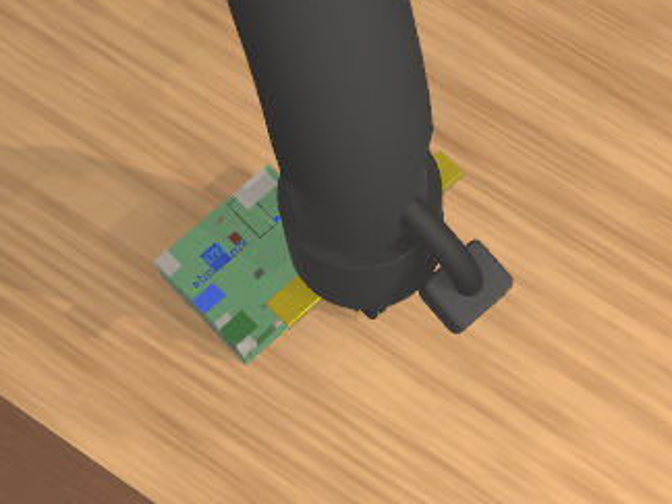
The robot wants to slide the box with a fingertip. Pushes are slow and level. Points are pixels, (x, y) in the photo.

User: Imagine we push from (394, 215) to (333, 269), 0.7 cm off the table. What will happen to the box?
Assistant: It slides, and turns clockwise by about 10° (seen from above).
